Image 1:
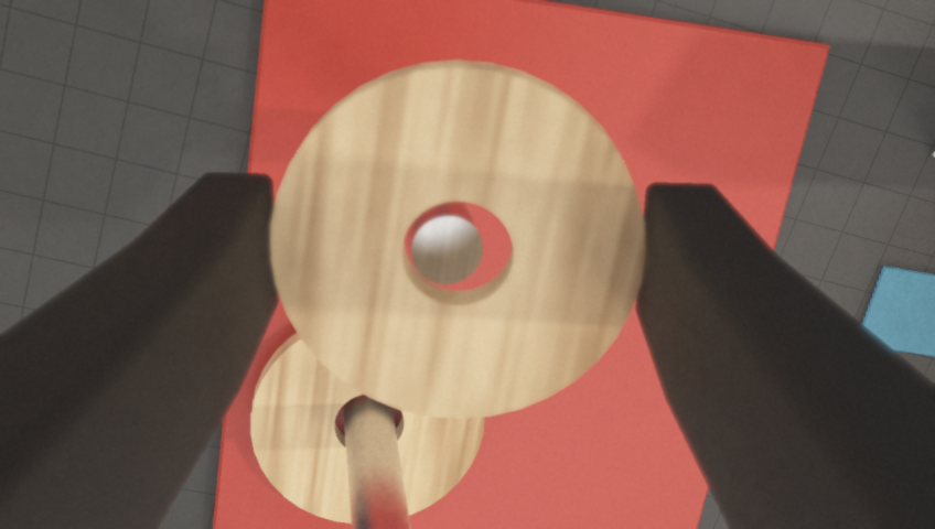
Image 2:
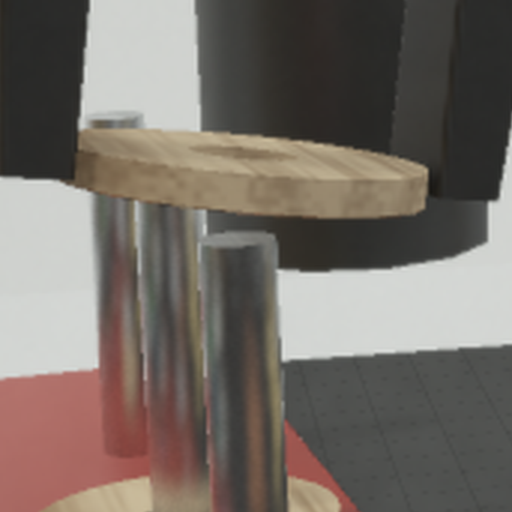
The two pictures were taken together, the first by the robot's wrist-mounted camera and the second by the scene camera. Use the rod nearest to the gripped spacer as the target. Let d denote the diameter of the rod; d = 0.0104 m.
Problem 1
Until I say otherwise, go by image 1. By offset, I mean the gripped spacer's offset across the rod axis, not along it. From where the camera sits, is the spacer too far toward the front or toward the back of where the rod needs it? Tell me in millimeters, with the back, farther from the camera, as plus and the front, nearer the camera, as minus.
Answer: -3.7 mm

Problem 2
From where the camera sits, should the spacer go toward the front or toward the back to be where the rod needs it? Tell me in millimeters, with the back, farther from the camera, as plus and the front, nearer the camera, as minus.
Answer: +3.7 mm

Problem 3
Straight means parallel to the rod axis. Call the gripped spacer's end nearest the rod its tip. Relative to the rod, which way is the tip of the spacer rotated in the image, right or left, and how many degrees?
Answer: Right, 8 degrees

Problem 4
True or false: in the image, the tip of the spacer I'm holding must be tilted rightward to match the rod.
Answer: False

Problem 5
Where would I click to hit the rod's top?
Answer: (447, 250)

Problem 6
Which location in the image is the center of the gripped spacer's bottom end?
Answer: (458, 240)

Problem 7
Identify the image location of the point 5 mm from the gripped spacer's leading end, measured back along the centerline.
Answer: (457, 254)

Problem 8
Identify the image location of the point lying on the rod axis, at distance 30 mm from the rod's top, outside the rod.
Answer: (478, 339)

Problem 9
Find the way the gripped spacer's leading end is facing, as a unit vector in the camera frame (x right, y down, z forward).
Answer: [0.01, -0.37, 0.93]

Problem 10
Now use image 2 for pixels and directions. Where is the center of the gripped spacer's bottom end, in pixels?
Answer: (240, 190)

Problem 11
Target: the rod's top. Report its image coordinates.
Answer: (236, 239)

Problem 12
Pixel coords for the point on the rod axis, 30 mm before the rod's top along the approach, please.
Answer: (225, 18)

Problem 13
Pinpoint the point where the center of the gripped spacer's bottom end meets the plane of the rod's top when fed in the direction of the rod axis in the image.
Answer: (243, 244)

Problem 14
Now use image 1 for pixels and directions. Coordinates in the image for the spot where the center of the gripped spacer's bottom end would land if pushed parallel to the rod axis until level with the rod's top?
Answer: (451, 223)
